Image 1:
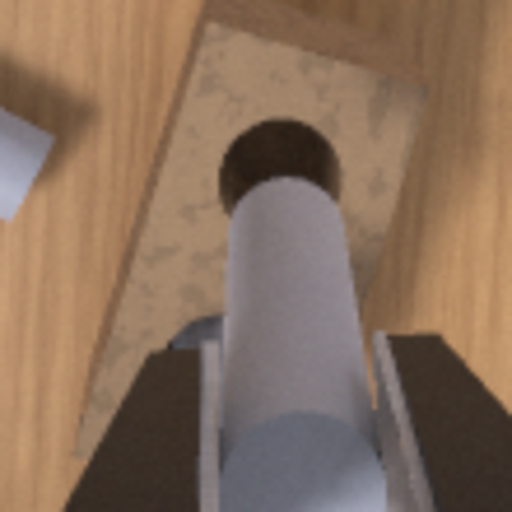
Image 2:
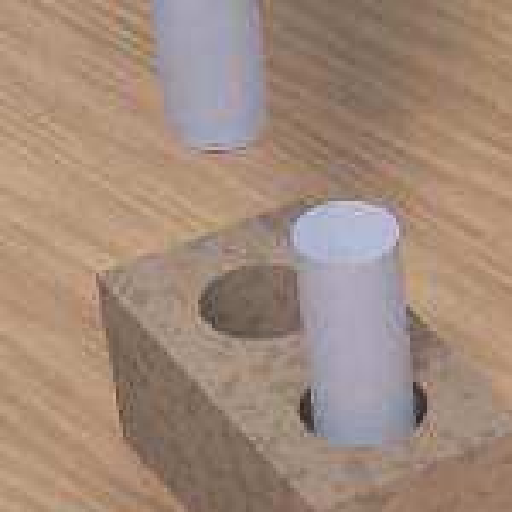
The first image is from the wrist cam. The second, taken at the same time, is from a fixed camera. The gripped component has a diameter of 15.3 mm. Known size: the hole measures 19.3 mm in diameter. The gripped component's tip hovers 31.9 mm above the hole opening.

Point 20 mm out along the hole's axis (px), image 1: (287, 227)
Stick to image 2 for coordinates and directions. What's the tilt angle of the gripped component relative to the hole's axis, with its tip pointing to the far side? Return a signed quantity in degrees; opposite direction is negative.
+2.8
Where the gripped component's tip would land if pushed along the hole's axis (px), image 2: (241, 295)
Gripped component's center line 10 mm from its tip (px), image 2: (212, 69)
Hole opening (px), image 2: (261, 301)
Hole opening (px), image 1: (280, 181)
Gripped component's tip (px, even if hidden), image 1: (286, 233)
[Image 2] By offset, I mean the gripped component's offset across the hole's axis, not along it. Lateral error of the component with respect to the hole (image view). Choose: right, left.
Left
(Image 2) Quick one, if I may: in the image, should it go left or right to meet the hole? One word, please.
right
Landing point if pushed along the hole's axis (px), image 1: (275, 158)
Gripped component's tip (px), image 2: (219, 124)
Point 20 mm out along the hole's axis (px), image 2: (248, 196)
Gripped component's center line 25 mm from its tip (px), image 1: (291, 321)
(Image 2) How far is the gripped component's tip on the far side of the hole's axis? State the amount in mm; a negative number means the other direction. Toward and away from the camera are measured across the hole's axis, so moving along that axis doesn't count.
+2
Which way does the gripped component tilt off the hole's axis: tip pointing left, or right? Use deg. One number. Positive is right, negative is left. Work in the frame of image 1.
+1.9
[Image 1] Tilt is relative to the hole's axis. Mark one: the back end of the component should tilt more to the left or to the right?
right
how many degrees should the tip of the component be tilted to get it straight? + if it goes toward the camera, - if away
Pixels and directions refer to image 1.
-2.0°
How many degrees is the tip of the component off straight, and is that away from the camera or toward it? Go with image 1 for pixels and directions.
2.0°, toward the camera
